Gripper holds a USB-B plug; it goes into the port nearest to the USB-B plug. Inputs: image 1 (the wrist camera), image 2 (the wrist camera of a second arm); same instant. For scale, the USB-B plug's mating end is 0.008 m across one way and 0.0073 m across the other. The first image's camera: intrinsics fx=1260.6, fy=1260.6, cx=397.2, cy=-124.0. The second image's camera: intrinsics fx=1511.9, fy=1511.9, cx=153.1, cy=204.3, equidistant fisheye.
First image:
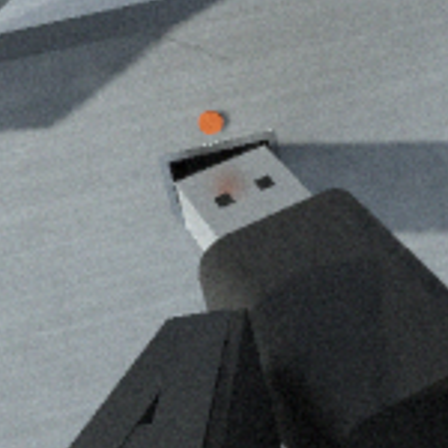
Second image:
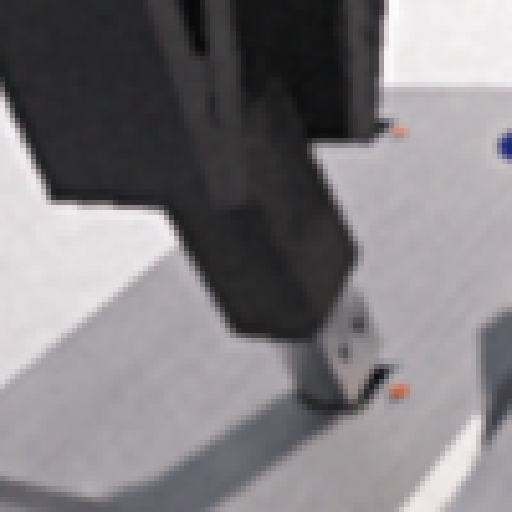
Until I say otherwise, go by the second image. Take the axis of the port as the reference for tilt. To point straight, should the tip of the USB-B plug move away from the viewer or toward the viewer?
toward

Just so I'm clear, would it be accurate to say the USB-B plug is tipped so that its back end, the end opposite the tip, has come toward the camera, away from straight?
Yes

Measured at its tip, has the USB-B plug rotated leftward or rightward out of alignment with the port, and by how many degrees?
Rightward, 11°

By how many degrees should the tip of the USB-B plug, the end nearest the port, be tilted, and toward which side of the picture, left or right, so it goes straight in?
11° to the left

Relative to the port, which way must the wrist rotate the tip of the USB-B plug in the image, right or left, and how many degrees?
Left, 11 degrees
